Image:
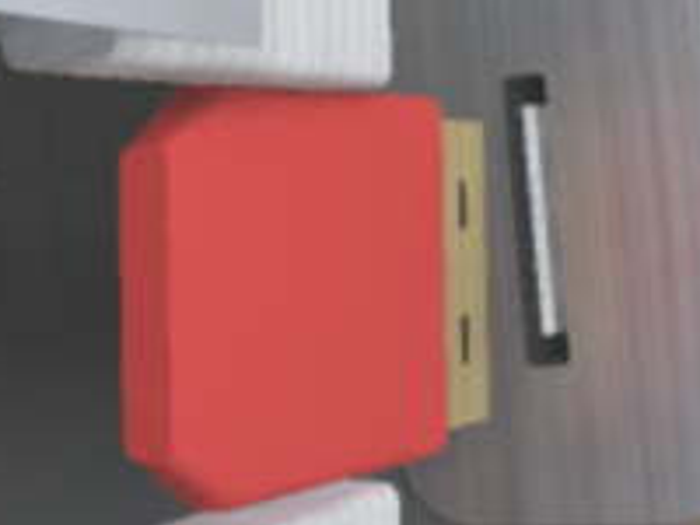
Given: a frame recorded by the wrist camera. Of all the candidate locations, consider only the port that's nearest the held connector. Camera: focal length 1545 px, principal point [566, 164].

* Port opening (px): [535, 220]
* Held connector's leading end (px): [469, 269]
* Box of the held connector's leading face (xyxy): [449, 120, 490, 419]
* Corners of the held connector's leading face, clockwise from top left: [449, 122], [484, 120], [490, 419], [454, 416]
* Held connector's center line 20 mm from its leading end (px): [337, 283]
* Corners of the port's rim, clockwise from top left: [500, 77], [545, 71], [571, 365], [526, 367]
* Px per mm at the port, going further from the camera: 9.1
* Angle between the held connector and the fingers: 7°
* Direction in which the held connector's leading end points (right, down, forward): [0.51, 0.00, 0.86]
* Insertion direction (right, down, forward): [0.40, 0.00, 0.92]
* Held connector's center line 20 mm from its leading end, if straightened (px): [361, 284]
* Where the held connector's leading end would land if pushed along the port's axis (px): [504, 264]

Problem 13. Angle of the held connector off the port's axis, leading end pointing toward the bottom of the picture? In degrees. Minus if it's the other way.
1

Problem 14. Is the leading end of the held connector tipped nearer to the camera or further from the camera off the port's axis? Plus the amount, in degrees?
7° nearer

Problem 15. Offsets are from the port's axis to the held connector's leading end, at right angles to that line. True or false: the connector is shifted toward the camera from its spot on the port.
False

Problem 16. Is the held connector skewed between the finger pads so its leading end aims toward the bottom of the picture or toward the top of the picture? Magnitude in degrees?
0°

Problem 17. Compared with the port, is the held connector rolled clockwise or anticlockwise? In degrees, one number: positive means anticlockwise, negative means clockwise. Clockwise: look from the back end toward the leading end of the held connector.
-4

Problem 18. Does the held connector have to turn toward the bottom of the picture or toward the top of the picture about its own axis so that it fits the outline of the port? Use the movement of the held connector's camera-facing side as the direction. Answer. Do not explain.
Up

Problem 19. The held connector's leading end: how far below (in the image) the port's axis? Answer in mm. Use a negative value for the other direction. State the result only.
4.1

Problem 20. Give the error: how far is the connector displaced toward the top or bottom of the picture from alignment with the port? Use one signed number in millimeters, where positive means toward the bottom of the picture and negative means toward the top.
+4.1 mm
